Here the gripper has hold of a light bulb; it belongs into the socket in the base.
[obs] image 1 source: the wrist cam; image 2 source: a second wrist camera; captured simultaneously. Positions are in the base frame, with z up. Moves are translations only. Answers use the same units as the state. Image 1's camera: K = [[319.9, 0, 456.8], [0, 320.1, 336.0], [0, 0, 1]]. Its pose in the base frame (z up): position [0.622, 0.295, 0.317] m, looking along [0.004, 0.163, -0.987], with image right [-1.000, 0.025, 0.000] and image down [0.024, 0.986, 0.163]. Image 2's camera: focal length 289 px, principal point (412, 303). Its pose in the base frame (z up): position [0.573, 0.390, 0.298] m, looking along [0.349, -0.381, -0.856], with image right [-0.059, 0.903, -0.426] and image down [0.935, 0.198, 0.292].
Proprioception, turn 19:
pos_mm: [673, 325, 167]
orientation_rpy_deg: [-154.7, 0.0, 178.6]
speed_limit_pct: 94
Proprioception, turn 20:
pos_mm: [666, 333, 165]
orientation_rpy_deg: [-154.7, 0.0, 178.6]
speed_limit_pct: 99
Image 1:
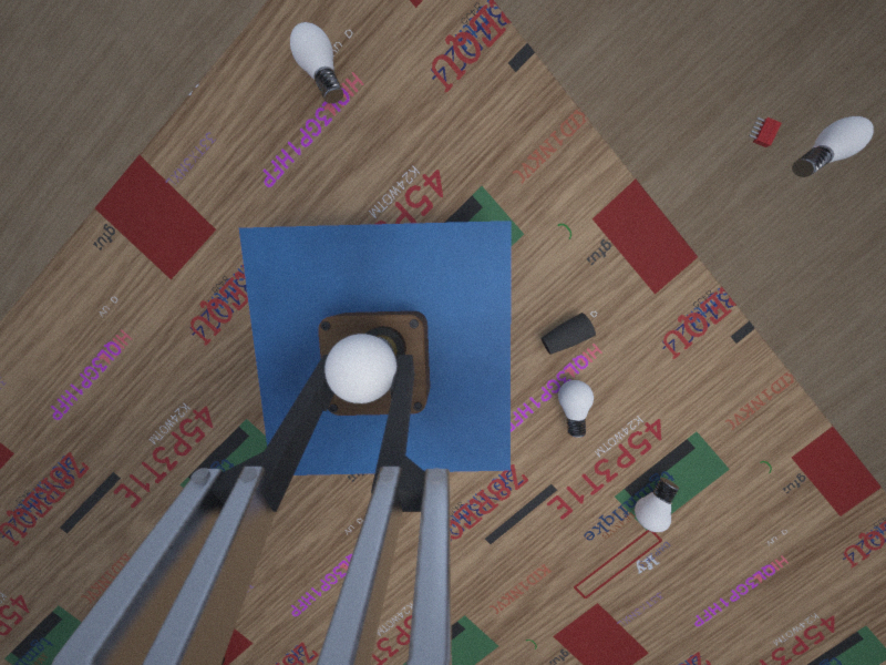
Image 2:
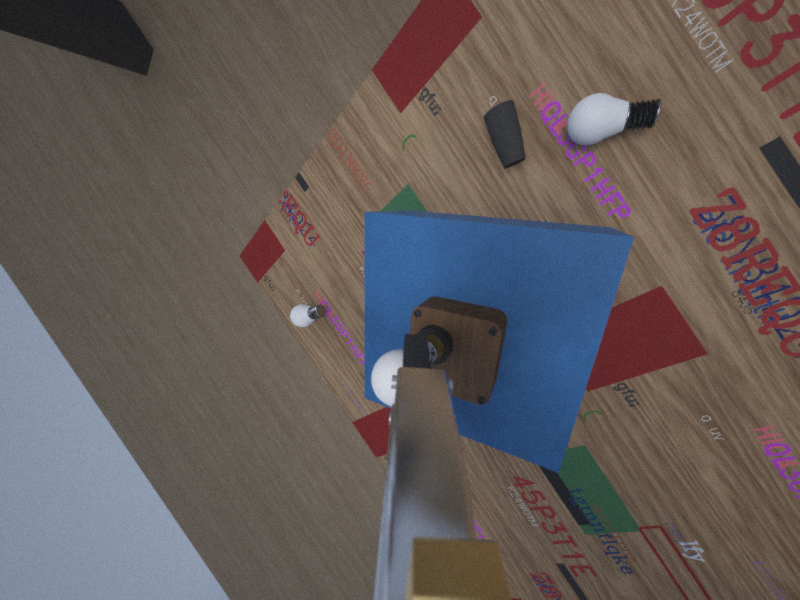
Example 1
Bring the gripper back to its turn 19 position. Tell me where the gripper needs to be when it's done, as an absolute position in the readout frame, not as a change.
[673, 325, 167]
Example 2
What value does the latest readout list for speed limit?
99%
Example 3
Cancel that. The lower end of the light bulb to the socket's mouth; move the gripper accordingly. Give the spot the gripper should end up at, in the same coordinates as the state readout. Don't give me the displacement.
[666, 334, 157]
